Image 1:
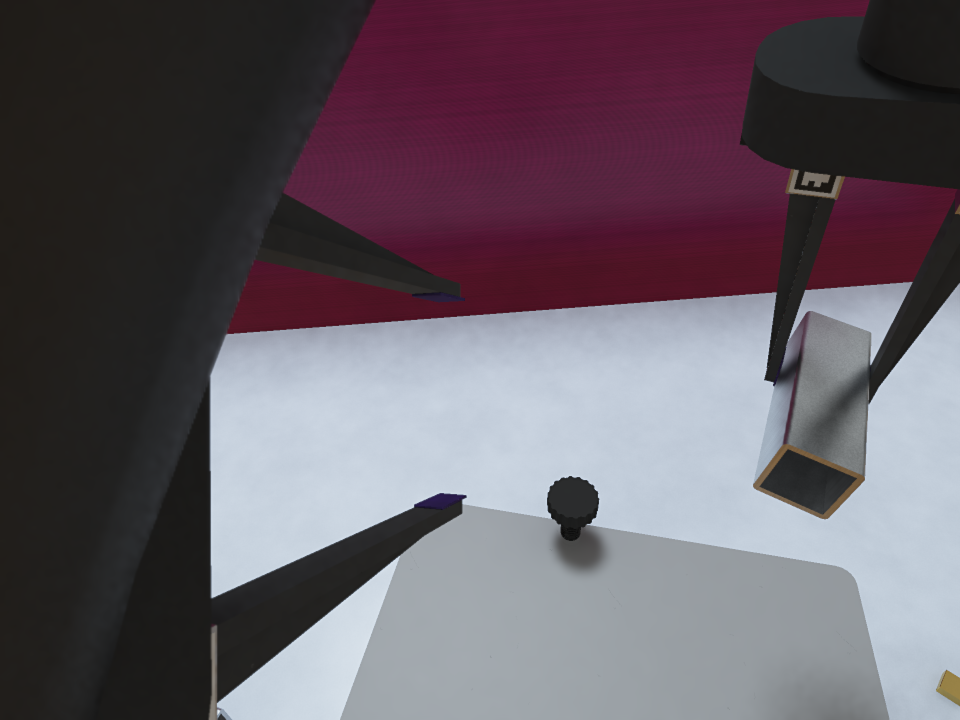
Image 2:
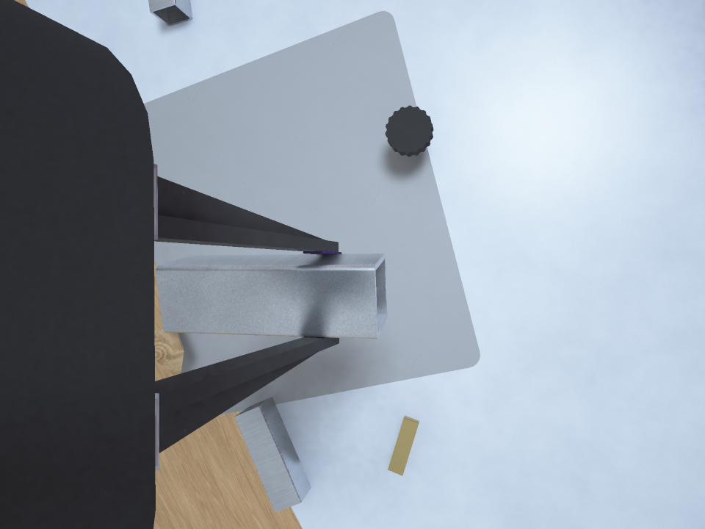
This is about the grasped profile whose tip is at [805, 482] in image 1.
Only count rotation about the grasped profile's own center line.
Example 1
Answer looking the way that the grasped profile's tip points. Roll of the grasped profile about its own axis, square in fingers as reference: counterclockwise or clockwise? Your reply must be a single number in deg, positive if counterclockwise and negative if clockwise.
11
